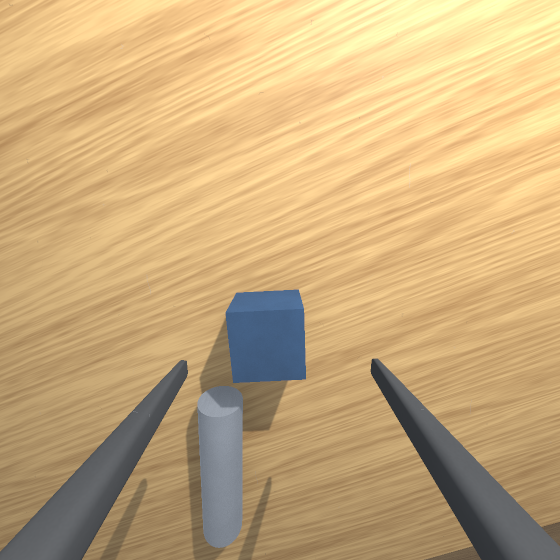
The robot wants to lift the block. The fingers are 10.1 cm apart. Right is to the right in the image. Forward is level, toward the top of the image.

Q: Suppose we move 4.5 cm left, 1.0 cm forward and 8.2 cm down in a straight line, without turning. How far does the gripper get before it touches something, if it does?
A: About 6.7 cm
